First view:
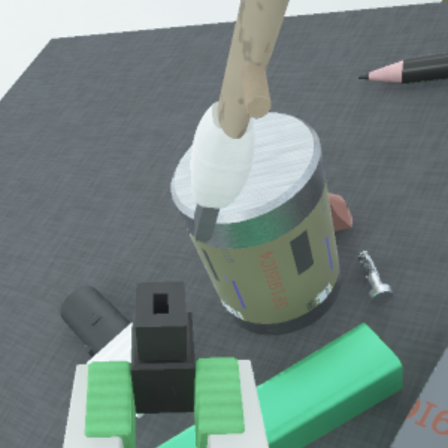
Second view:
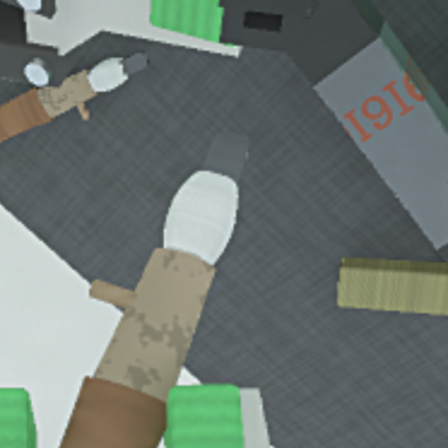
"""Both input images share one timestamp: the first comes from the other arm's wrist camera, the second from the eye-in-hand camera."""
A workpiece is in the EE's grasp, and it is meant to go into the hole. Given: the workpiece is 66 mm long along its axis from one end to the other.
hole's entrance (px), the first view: (160, 303)
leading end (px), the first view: (200, 233)
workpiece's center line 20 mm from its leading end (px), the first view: (233, 111)
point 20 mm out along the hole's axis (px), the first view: (155, 202)
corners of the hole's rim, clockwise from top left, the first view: (152, 293), (168, 293), (168, 313), (153, 314)
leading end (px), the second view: (235, 137)
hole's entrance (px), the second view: (262, 21)
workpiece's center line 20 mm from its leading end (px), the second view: (182, 264)
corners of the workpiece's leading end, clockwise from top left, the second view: (223, 130), (248, 137), (246, 145), (222, 138)
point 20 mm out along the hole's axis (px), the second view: (239, 129)
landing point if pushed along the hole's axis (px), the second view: (251, 61)
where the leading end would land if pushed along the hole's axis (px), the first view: (198, 304)

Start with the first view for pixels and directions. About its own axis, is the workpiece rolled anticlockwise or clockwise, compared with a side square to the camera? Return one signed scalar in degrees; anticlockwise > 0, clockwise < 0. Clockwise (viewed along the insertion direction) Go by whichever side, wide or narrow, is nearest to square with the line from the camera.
13.5

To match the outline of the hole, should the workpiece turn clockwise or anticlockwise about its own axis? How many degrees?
0.0°

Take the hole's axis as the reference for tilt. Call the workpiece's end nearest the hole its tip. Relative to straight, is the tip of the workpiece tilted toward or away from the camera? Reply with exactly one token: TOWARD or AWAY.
AWAY

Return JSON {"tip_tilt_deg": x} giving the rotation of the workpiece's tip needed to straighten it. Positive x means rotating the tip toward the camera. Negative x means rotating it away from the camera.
{"tip_tilt_deg": 9.1}

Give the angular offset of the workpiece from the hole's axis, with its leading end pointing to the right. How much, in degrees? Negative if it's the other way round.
-9.3

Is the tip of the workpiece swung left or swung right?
It's swung left.
